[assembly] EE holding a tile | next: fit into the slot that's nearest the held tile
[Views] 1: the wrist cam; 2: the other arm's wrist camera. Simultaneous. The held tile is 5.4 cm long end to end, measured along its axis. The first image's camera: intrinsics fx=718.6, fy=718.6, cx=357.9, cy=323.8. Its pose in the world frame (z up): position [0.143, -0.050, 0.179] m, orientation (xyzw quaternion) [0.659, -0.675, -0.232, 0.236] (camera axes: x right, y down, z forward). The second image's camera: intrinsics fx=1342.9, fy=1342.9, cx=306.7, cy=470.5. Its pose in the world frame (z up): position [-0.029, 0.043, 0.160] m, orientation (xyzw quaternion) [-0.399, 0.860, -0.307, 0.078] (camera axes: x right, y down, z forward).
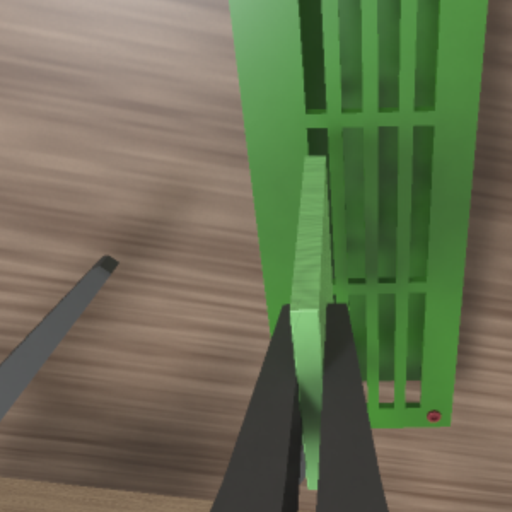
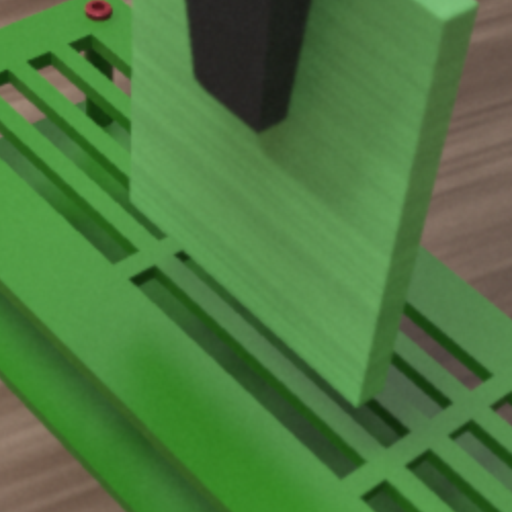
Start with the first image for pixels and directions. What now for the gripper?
It's lined up and straight, so guide it straight in.
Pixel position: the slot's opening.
(322, 212)
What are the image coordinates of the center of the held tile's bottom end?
(320, 242)
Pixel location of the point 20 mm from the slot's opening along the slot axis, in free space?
(319, 257)
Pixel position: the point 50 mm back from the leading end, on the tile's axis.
(313, 395)
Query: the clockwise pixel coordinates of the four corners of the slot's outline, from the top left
(306, 128), (327, 127), (335, 284), (317, 285)
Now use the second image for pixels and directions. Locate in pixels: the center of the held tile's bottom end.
(251, 293)
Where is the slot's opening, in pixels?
(243, 366)
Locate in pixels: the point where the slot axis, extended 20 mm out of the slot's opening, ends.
(255, 259)
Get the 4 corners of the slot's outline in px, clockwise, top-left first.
(127, 278), (154, 264), (367, 461), (341, 480)
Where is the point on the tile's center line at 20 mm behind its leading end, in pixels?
(265, 170)
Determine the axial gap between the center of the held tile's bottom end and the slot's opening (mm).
14.0 mm
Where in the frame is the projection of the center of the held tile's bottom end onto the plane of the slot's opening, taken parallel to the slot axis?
(243, 366)
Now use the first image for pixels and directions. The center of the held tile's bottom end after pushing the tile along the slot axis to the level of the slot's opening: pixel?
(322, 212)
